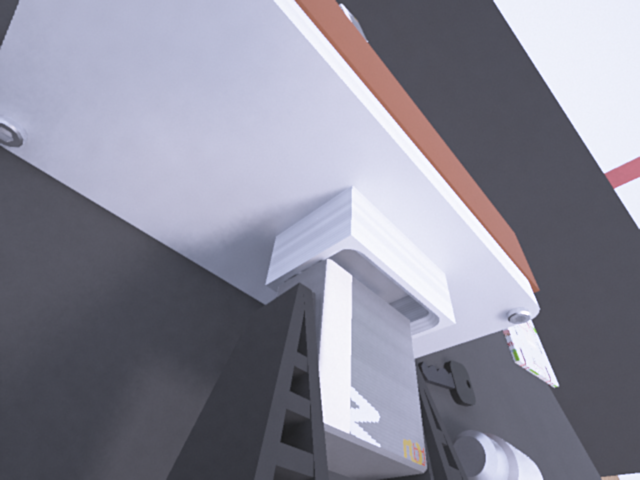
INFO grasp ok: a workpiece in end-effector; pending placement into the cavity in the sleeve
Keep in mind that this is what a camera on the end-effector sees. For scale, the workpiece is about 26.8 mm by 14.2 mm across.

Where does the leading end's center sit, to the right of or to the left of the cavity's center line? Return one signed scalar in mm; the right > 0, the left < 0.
-4
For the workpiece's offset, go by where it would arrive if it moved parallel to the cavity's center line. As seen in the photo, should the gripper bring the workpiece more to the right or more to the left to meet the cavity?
It should bring it more to the right.
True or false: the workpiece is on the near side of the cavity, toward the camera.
True
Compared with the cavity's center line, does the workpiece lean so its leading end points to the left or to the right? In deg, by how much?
0°
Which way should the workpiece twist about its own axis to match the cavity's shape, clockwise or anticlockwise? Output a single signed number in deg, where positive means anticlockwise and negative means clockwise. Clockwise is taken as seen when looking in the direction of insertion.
0
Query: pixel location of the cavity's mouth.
(364, 305)
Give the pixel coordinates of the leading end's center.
(346, 302)
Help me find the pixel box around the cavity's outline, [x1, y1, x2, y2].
[289, 253, 433, 343]
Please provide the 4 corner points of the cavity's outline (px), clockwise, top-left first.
(289, 286), (349, 253), (433, 322), (375, 343)
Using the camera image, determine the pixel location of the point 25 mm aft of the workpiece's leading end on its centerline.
(343, 432)
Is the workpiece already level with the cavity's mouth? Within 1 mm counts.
yes
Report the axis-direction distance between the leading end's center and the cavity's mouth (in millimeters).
0 mm
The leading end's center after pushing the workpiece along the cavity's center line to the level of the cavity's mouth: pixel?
(346, 302)
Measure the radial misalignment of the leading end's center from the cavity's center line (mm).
4 mm
